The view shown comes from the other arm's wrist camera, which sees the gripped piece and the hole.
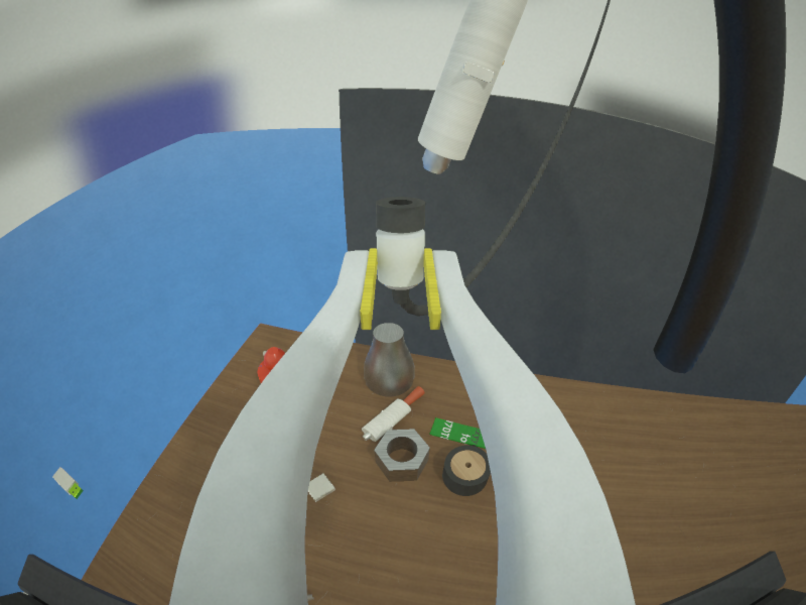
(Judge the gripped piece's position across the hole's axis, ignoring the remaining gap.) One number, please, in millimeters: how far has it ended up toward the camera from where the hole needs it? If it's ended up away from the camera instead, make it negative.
+14.0 mm
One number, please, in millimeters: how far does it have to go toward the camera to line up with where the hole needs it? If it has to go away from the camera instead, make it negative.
-14.0 mm
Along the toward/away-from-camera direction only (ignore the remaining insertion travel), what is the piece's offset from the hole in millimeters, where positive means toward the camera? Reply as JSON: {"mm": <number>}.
{"mm": 14.0}
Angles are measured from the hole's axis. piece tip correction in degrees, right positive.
18
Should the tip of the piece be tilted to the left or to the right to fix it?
The tip should be tilted to the right.
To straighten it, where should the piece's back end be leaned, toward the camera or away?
It should be leaned away from the camera.
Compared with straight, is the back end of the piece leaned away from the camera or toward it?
Toward the camera
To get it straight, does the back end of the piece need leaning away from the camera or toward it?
Away from the camera
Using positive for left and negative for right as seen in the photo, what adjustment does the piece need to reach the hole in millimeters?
+7.8 mm
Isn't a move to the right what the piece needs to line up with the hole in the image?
No
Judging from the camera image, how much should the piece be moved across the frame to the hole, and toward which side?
7.8 mm toward the left
